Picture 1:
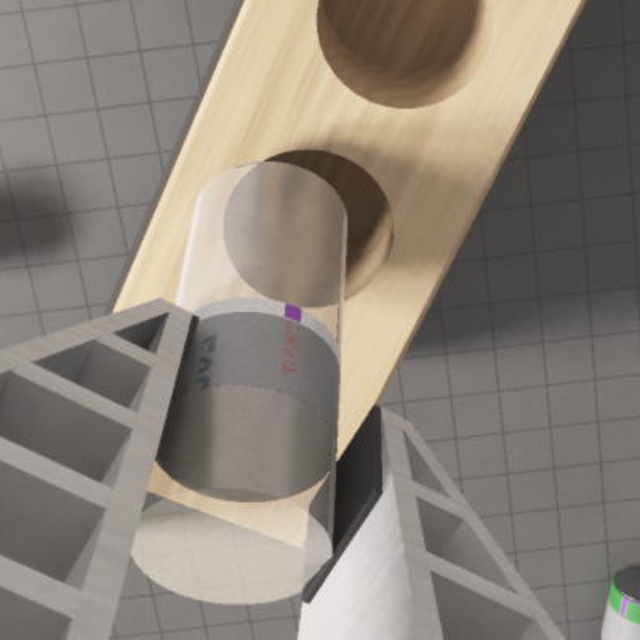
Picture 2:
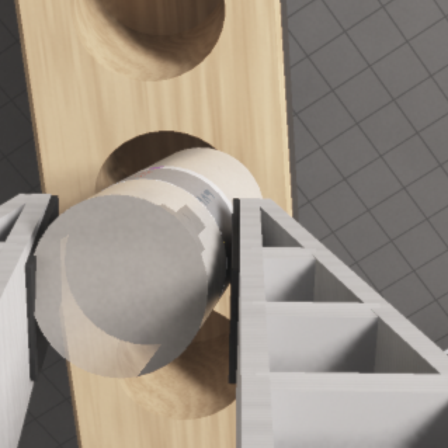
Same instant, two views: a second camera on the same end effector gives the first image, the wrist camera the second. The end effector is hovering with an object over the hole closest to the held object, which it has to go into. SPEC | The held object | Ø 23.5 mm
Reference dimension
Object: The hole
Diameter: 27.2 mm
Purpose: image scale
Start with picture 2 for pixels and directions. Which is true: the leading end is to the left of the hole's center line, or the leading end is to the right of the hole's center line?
right
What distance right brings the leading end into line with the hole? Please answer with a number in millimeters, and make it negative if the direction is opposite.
-6.7
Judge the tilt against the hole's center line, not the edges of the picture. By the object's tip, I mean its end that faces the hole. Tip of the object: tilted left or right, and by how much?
Right by 11°
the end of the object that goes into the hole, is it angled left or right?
right
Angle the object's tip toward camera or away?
toward
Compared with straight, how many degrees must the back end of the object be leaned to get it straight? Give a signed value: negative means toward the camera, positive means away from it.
+18°
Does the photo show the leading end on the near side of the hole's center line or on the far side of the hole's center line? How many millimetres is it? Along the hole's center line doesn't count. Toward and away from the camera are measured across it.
0.1 mm to the far side
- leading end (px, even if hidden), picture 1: (271, 216)
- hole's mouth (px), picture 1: (308, 230)
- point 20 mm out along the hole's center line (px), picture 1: (302, 282)
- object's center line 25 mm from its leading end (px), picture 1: (257, 336)
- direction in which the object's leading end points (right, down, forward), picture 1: [0.00, -0.63, 0.78]
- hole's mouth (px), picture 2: (167, 197)
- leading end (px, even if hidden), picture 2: (201, 210)
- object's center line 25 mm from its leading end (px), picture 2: (172, 236)
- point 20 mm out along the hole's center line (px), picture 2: (159, 252)
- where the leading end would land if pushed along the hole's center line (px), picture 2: (202, 200)
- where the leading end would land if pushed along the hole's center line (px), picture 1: (273, 207)
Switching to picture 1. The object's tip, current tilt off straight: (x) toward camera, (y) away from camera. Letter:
x
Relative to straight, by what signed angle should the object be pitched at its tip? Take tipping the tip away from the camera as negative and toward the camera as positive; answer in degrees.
-20°
